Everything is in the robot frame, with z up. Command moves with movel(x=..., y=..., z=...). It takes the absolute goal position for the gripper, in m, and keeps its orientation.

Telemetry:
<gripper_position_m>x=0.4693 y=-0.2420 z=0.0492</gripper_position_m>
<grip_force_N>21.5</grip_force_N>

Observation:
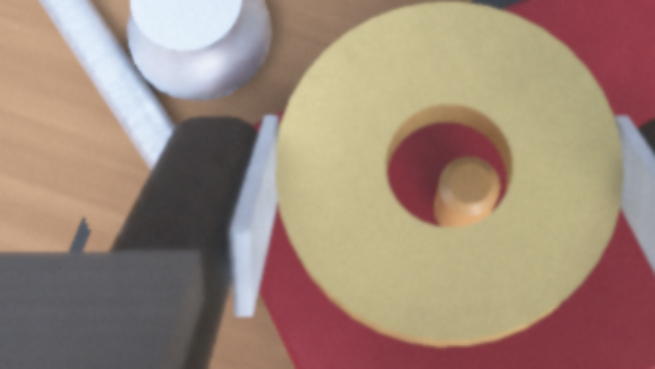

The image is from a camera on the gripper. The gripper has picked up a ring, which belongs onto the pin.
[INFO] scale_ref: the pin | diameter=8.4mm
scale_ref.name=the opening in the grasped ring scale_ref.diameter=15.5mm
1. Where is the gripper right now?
x=0.4693 y=-0.2420 z=0.0492
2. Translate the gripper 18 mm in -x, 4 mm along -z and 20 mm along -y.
movel(x=0.4513, y=-0.2620, z=0.0452)
